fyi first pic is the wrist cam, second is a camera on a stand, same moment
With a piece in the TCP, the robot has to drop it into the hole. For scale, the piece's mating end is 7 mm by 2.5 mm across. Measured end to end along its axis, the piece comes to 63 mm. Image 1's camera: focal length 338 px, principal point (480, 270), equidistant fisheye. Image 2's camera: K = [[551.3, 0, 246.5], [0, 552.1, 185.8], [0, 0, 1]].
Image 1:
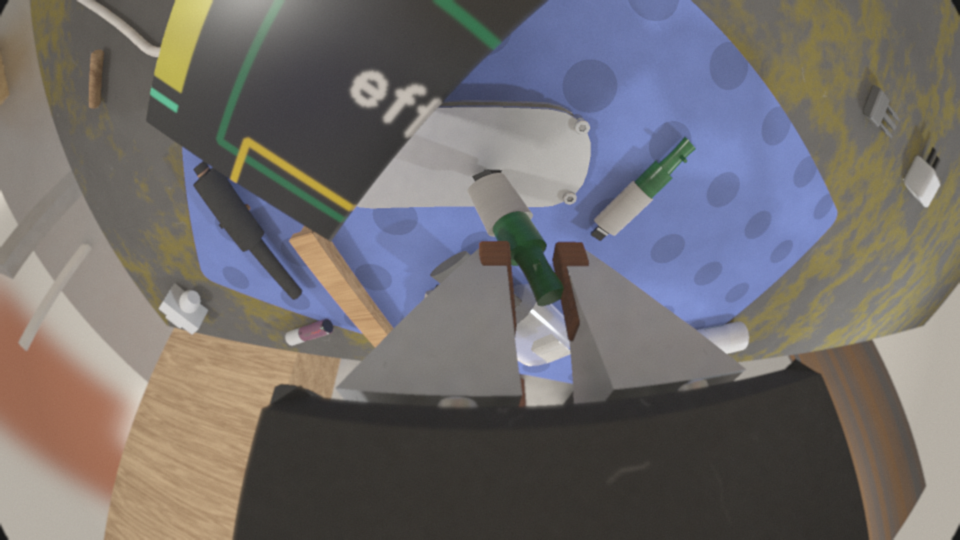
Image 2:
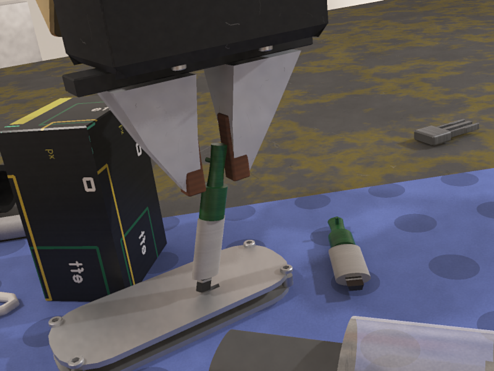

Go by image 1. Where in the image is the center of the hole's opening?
(492, 172)

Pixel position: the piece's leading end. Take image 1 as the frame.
(481, 174)

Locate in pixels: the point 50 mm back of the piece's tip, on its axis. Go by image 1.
(532, 262)

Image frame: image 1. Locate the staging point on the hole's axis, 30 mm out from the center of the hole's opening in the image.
(495, 219)

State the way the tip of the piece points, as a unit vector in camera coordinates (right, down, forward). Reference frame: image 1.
[-0.28, -0.68, 0.68]

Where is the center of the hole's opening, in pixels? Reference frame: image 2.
(212, 287)

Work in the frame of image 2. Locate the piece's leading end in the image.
(203, 290)

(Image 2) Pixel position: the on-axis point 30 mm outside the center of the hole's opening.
(202, 225)

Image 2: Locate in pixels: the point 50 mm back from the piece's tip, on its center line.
(216, 175)

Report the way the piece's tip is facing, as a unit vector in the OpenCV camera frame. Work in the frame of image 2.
[-0.12, 0.96, 0.24]

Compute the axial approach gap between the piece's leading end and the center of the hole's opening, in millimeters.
1 mm

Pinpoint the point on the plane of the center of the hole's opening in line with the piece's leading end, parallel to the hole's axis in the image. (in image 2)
(204, 292)

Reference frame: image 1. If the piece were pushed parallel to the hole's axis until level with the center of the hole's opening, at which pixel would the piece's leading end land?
(481, 173)

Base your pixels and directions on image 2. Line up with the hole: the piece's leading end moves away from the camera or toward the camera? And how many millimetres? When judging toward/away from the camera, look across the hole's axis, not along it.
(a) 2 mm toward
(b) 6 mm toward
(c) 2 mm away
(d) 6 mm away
c

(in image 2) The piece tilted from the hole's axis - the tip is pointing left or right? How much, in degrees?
left, 14.6 deg

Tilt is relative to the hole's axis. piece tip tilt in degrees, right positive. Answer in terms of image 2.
-14.6

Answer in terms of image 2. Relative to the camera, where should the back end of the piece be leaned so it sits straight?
Toward the camera

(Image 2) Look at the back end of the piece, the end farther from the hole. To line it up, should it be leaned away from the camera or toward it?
Toward it

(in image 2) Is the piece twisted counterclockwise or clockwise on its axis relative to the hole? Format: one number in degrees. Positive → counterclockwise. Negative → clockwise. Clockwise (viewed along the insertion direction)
18.5

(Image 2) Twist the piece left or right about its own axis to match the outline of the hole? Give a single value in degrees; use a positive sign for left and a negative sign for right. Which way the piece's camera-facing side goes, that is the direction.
18.5
